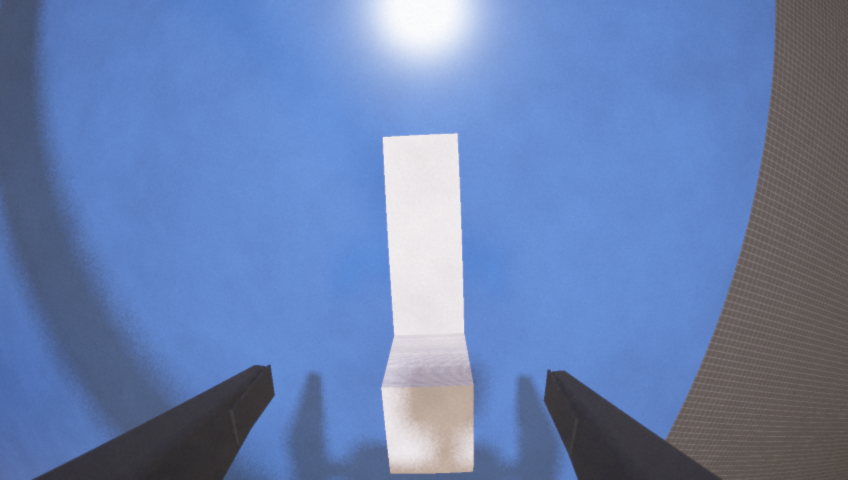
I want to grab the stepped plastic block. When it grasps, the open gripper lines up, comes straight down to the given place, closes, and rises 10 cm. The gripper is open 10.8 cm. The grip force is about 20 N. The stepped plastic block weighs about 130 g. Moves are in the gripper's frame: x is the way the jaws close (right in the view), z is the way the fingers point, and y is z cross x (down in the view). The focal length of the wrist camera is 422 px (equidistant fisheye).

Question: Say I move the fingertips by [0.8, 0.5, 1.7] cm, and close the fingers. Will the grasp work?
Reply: Yes

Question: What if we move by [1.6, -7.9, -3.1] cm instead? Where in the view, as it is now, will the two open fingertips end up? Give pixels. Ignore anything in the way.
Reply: [264, 179] and [640, 182]

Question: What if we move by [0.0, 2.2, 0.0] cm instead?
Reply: [279, 424] and [539, 430]
